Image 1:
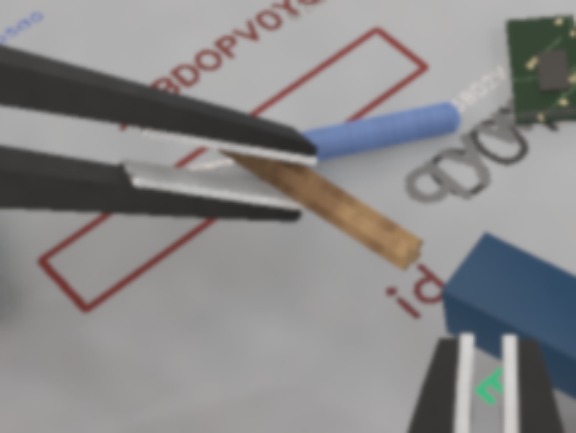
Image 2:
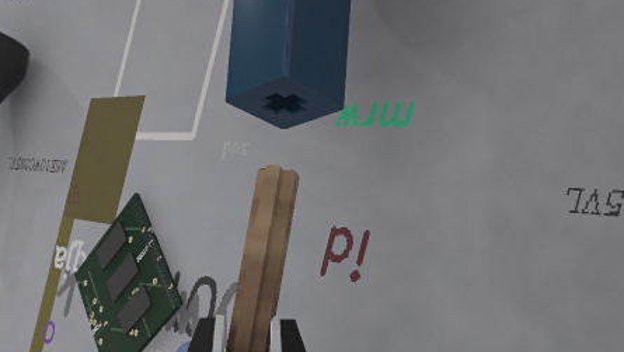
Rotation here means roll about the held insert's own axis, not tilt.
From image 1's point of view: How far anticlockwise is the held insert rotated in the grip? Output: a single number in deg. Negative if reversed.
-19
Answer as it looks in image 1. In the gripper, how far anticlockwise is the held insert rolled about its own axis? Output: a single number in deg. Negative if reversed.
-19
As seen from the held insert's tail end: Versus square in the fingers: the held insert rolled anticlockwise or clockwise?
Anticlockwise
